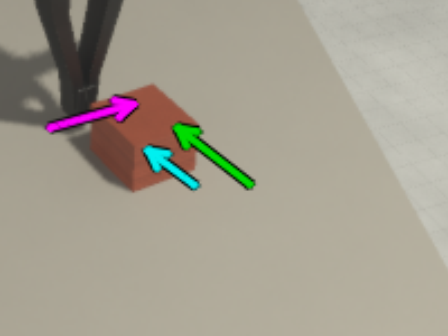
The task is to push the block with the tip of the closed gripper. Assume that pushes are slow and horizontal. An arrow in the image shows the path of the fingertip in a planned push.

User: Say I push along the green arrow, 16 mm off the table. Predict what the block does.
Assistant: It slides, and turns counterclockwise by about 35° (seen from above).
